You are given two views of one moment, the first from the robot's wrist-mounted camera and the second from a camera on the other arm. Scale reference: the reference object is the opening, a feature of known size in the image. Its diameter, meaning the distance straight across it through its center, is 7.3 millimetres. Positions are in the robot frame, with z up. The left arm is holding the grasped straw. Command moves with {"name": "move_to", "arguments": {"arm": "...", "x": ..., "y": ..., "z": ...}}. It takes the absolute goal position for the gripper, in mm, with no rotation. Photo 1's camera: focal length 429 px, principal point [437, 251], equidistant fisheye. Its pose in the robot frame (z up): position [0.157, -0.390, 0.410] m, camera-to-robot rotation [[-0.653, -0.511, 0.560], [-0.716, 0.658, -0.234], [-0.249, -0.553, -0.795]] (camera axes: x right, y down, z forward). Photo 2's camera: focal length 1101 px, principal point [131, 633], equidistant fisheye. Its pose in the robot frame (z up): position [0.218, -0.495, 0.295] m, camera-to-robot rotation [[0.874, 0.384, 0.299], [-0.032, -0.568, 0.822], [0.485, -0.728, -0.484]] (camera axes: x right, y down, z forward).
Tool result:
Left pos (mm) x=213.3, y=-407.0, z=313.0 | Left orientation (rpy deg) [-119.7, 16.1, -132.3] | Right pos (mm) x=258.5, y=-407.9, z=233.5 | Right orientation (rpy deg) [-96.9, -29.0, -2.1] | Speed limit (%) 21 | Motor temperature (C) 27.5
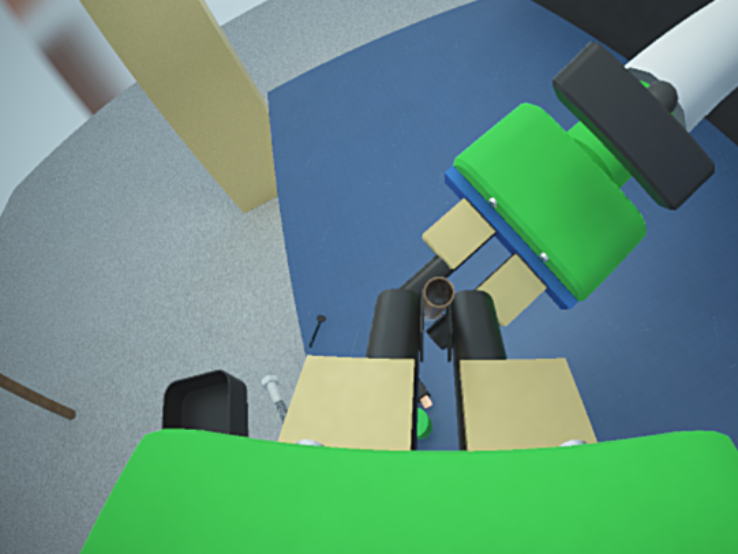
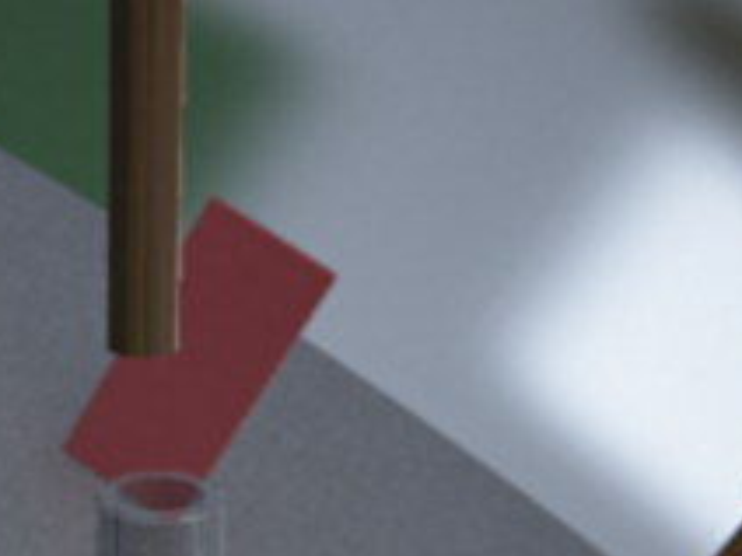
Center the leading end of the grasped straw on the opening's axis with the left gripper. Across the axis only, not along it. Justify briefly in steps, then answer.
Now at x=213.3, y=-407.0, z=313.0
Move by x=1.3, y=-1.3, z=0.8
x: 213.3 + 1.3 = 214.6
y: -407.0 - 1.3 = -408.3
z: 313.0 + 0.8 = 313.8
Answer: {"name": "move_to", "arguments": {"arm": "left", "x": 214.6, "y": -408.3, "z": 313.8}}

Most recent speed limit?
21%
